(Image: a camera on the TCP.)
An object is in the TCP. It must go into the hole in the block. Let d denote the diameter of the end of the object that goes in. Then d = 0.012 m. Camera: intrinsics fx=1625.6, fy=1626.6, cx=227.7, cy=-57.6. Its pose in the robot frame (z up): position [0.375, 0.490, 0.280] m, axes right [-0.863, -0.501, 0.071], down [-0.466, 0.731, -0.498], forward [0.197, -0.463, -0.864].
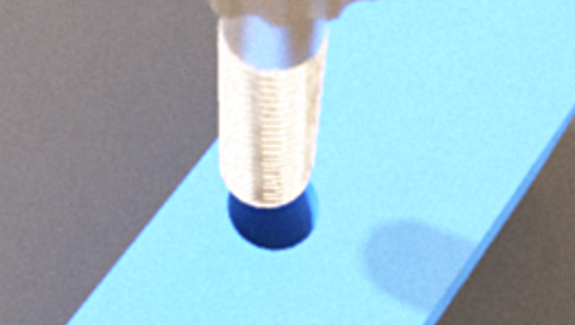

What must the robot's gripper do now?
Swing the object's rear end 3.9 deg right, pivoting on its tip. Shift the object 2.3 mm right. Then push it straight in.
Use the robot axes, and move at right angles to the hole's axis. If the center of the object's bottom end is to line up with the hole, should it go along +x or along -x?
-x
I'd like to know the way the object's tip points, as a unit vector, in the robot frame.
[-0.06, -0.04, -1.00]
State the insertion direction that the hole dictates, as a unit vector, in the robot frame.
[0.00, 0.00, -1.00]
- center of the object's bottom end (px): [266, 165]
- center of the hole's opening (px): [273, 206]
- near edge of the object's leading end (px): [255, 206]
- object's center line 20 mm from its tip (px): [269, 101]
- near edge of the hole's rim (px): [262, 249]
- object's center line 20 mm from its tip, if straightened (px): [281, 101]
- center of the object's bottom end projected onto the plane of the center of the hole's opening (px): [257, 202]
